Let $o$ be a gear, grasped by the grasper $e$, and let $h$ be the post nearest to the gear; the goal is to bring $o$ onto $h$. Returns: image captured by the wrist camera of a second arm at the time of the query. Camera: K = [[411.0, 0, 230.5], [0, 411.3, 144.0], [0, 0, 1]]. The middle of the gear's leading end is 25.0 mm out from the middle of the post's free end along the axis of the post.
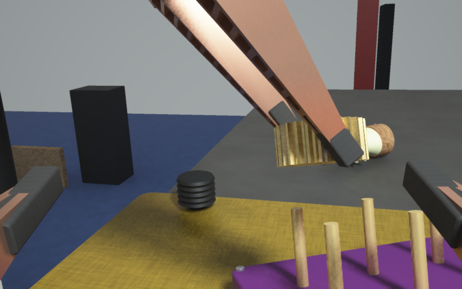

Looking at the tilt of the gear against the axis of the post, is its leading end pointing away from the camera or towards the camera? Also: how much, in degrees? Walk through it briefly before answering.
If it were straight, the gear would be seen about 85° from end-on
It's seen about 92° from end-on
Its back end leans 92 - 85 = 7° away from the camera, so its leading end points towards the camera
Answer: towards, 7°
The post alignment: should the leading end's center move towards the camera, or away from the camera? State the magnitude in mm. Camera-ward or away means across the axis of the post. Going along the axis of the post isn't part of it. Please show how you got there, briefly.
Leading end at (322, 163), post at (330, 223)
Gap along the axis ≈ 25.0 mm
Pushed straight on, it lands at (327, 222)
Its miss has a component of 0.8 px away from the camera
Scale that way ≈ 0.56 px/mm
Offset = 0.8 / 0.56 = 1.4 mm
Answer: towards, 1.4 mm
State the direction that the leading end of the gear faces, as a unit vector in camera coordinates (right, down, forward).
[0.07, 0.99, -0.09]
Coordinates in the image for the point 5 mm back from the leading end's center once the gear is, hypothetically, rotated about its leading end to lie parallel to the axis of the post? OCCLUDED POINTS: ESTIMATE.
(321, 151)
